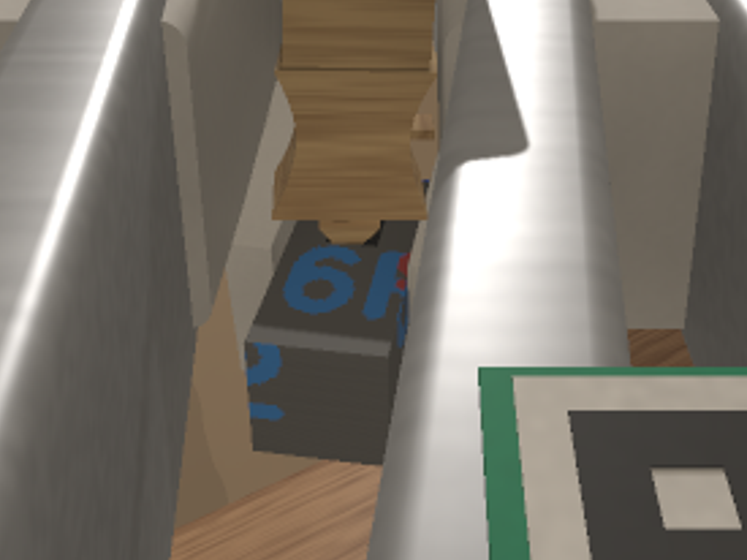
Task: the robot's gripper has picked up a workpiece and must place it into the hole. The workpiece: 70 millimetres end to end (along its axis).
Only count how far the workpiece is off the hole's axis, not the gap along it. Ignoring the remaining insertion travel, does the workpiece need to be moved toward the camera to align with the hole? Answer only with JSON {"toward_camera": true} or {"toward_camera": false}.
{"toward_camera": false}
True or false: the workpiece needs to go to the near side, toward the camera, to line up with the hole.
False
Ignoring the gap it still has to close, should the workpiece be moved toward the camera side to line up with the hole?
No
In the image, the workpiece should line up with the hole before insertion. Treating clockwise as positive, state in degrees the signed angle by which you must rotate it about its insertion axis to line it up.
+14°
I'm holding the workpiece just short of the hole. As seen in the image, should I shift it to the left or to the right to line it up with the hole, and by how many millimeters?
To the right, 1.1 mm
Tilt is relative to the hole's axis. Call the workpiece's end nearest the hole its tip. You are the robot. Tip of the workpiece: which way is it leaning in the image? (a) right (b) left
b
